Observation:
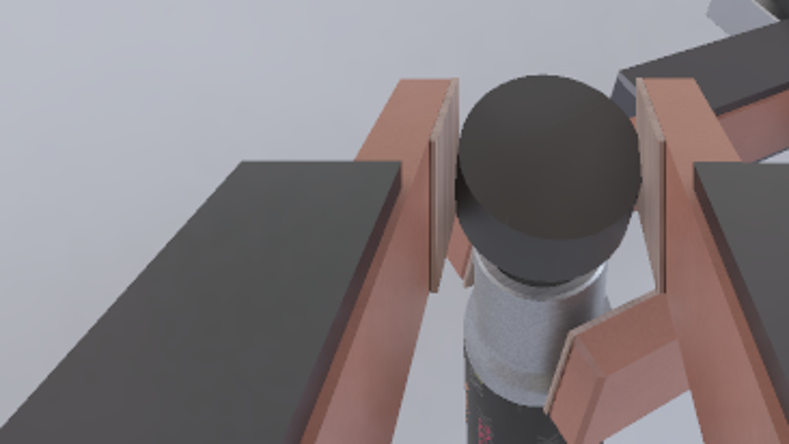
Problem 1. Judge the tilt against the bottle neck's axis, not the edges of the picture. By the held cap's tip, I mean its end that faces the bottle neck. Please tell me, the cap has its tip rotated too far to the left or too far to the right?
Too far to the left.

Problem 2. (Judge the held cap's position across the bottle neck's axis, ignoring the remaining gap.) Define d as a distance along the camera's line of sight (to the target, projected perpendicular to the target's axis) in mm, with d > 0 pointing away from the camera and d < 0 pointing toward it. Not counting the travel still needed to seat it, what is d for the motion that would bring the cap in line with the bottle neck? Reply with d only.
6.1

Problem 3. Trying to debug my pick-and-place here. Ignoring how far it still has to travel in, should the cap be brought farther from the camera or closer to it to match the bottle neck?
Farther

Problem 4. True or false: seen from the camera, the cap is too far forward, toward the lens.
True

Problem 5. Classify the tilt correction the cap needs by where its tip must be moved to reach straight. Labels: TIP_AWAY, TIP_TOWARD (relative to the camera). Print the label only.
TIP_TOWARD
